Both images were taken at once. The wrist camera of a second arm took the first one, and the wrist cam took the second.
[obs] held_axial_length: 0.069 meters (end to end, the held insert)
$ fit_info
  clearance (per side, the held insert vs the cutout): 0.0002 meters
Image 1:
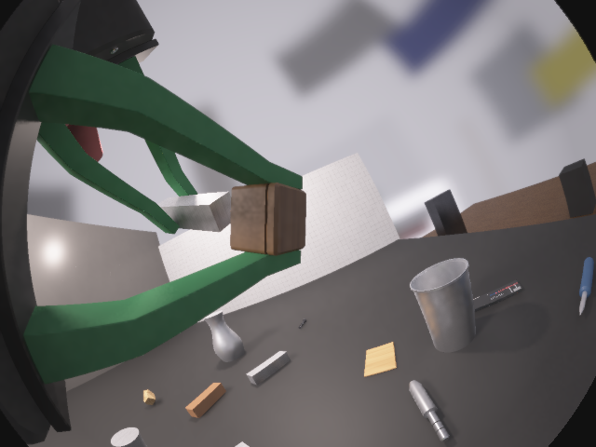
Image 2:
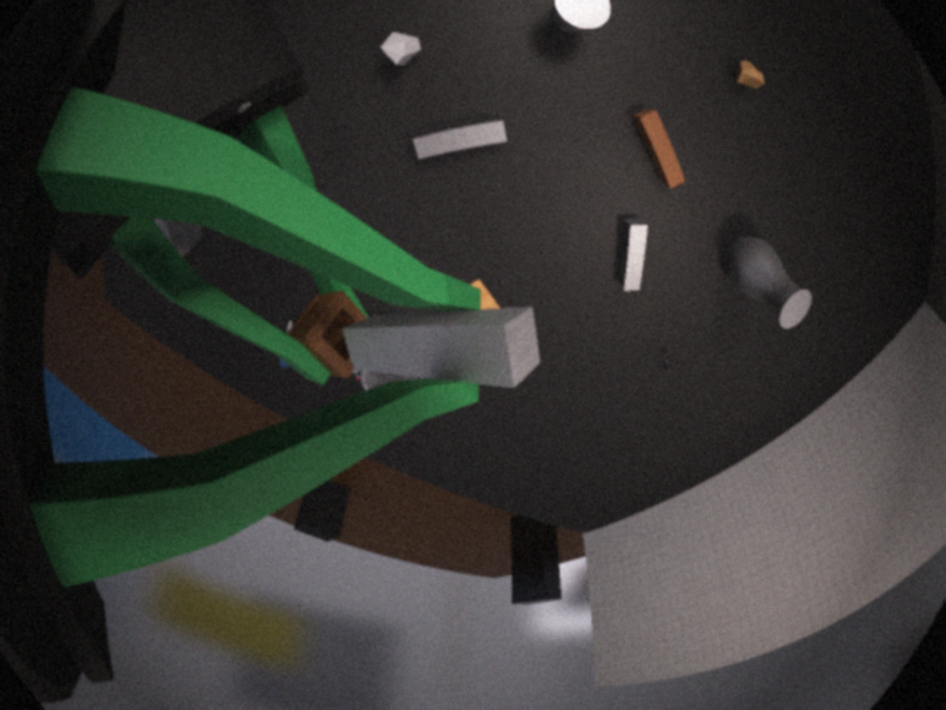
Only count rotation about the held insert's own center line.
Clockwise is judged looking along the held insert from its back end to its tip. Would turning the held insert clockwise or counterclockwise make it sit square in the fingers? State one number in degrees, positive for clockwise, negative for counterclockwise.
21.4
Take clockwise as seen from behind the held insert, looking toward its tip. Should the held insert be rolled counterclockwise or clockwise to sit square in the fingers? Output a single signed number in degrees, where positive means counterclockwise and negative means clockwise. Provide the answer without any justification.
-21.4
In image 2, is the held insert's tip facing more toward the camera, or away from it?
away
